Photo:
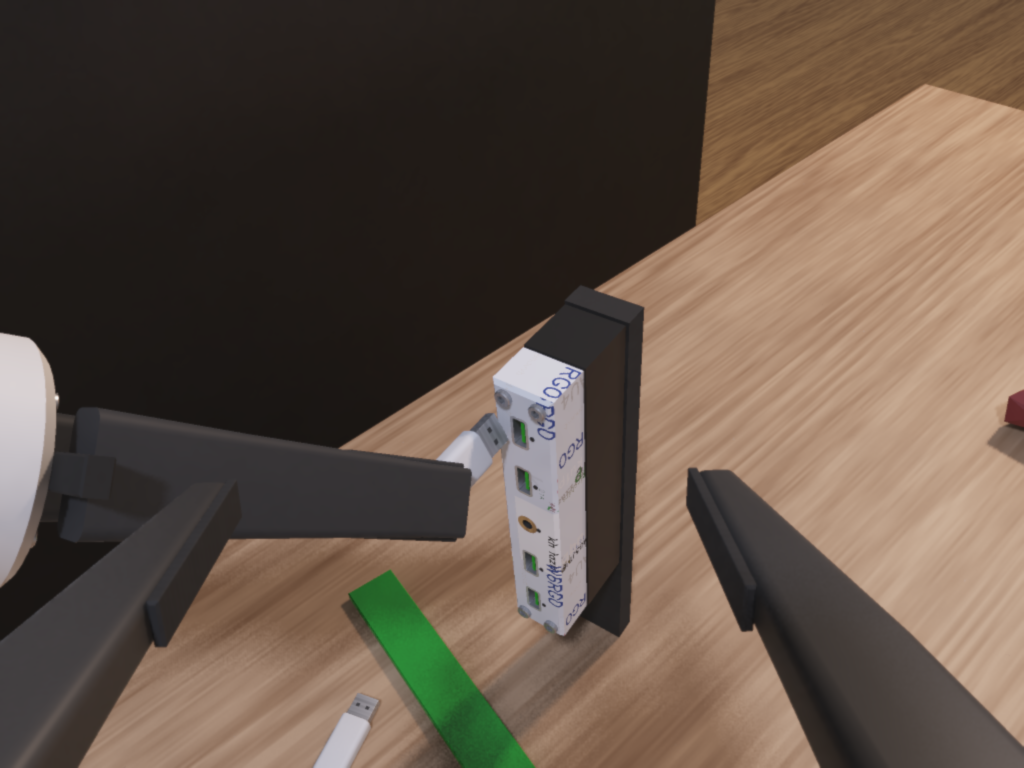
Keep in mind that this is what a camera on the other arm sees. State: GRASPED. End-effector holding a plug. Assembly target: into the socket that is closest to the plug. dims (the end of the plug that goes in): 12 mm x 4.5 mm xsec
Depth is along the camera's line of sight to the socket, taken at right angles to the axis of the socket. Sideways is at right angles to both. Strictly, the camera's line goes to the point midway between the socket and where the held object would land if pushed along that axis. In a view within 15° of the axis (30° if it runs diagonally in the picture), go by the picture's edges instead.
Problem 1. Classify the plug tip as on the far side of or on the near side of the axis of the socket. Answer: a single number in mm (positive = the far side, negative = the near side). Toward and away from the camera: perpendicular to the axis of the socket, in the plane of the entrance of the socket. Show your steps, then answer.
Leading end at (497, 426), socket at (519, 433)
Gap along the axis ≈ 1.4 mm
Pushed straight in, it lands at (499, 423)
Its miss has a component of 6.8 px to the far side
Scale that way ≈ 1.55 px/mm
Offset = 6.8 / 1.55 = 4.4 mm
=> 4.4
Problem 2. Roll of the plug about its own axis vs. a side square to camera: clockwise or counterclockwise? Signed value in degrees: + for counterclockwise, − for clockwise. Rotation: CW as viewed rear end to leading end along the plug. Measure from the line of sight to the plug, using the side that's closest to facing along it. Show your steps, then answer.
Across its leading end, its midline runs from (490, 412) to (504, 439)
Square to the camera, that would run from (485, 414) to (509, 437)
So it's rolled about 31° clockwise
=> -31
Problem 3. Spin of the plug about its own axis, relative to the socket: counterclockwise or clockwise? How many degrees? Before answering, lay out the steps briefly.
Across its leading end, its midline runs from (490, 412) to (504, 439)
Matched to the socket, that would run from (496, 414) to (498, 438)
So it's rolled about 27° counterclockwise
=> 27 degrees counterclockwise
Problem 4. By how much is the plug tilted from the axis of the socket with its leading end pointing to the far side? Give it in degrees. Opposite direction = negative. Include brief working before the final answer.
Leading end at (497, 426)
10 mm back along its center line: (481, 443)
If it were straight, that would be at (480, 443)
The difference has a component of 0.3 px to the near side
At about 1.49 px/mm, that's 0.3 / 1.49 = 0.2 mm
Its rear end leans asin(0.2 / 10) = 1° that way, so its leading end points to the far side
=> 1
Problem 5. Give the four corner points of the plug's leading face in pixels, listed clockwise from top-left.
(485, 412), (494, 412), (509, 439), (500, 439)
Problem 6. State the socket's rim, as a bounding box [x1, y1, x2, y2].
[512, 417, 526, 448]
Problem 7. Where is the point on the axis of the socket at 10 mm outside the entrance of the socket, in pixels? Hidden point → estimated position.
(503, 450)
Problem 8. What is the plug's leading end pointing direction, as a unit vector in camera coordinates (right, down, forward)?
[0.55, -0.58, 0.60]
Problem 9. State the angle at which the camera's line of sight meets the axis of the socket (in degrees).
56
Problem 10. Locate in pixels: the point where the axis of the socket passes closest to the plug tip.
(517, 435)
